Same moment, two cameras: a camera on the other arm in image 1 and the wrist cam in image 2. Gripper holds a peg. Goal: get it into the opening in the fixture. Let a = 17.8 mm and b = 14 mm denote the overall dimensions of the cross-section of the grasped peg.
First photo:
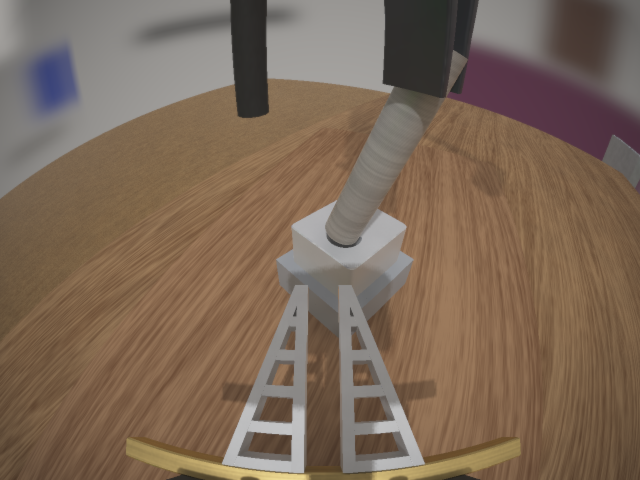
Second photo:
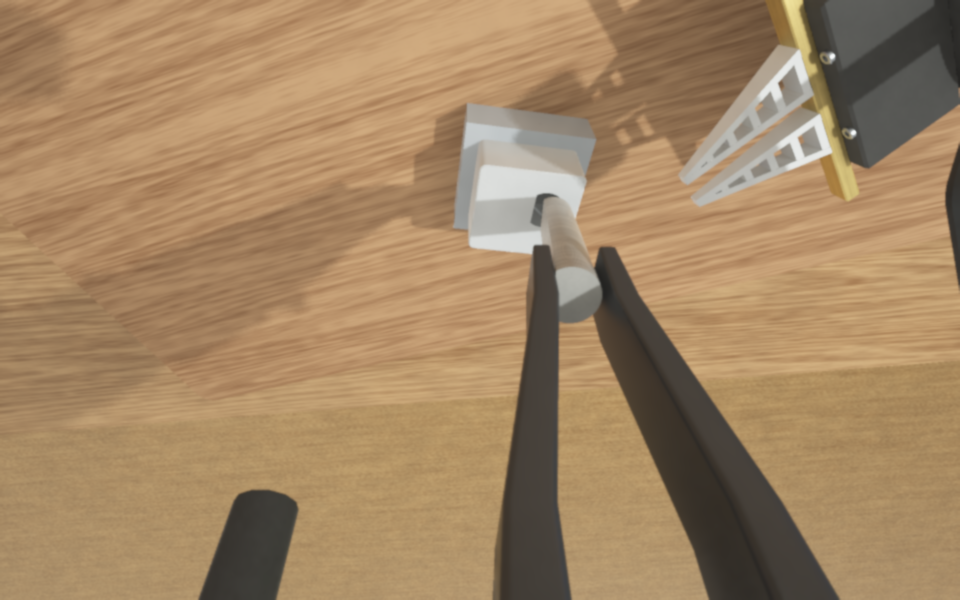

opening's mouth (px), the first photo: (344, 235)
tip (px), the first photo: (341, 230)
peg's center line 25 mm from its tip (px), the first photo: (362, 193)
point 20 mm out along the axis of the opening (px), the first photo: (347, 203)
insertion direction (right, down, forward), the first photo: [-0.02, 0.75, 0.66]
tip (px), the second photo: (553, 216)
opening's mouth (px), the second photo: (544, 210)
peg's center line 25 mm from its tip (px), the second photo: (556, 230)
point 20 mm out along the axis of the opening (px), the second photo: (549, 234)
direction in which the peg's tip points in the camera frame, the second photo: [0.08, -0.40, 0.92]
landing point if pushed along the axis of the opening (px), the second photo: (551, 209)
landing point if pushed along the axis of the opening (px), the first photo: (341, 238)

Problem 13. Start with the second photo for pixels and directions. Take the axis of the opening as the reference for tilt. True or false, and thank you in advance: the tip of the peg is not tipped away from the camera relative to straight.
False

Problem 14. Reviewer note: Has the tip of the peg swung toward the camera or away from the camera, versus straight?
The tip has swung 18.9° away from the camera.

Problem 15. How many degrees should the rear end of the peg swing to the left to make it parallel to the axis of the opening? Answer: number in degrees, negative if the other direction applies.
-0.4

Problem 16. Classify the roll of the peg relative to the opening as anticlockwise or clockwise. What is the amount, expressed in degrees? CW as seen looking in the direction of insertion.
5.1 degrees anticlockwise

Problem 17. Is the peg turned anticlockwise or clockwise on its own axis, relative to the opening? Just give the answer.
anticlockwise

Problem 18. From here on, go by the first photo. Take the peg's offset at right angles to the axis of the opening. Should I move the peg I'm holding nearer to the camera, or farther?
I should move it farther.

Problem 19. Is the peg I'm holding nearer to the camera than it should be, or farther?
It's nearer than it should be.
